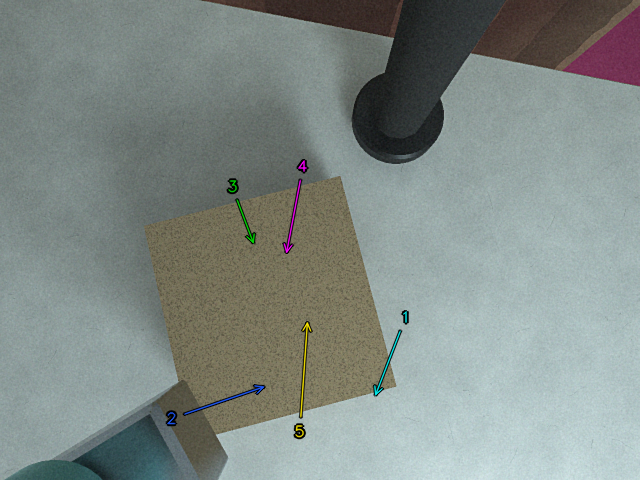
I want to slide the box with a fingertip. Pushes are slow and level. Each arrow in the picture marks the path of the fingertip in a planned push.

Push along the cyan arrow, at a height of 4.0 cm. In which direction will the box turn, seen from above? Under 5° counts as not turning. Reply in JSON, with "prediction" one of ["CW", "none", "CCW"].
{"prediction": "CW"}
